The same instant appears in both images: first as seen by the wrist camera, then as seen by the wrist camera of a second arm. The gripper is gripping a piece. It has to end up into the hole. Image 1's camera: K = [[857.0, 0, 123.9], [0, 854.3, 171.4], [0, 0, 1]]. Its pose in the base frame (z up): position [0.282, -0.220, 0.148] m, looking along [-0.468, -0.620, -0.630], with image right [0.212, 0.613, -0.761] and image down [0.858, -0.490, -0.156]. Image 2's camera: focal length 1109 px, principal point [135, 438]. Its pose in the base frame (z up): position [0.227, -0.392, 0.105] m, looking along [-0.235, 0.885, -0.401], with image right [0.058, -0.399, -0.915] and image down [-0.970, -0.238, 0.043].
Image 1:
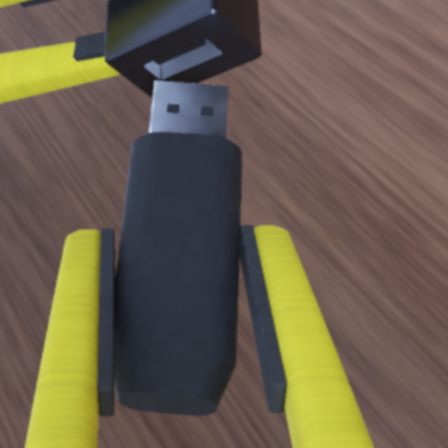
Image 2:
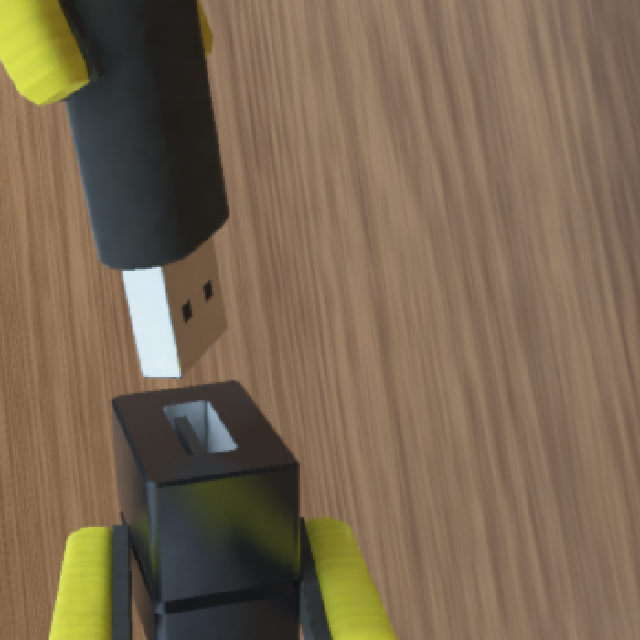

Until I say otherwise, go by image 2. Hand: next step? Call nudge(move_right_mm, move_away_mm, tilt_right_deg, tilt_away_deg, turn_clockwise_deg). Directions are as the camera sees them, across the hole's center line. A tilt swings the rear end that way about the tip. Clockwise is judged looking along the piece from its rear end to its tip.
nudge(0.8, -1.8, 7, 2, -37)
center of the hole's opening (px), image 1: [182, 59]
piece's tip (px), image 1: [191, 91]
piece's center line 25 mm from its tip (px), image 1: [181, 222]
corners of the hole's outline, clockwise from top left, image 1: [142, 65], [205, 37], [223, 53], [160, 80]
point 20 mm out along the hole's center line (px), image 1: [183, 162]
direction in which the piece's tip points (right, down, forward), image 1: [0.10, -0.82, 0.57]
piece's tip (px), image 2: [186, 353]
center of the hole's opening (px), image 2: [198, 426]
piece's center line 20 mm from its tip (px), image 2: [151, 159]
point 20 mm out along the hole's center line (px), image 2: [189, 237]
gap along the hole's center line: 7.5 mm
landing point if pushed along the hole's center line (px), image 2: [189, 419]
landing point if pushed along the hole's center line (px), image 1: [190, 54]

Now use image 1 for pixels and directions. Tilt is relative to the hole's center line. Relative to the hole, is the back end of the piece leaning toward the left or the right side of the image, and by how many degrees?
Toward the left side, 4.2 degrees

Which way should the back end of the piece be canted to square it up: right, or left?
It should be canted right.
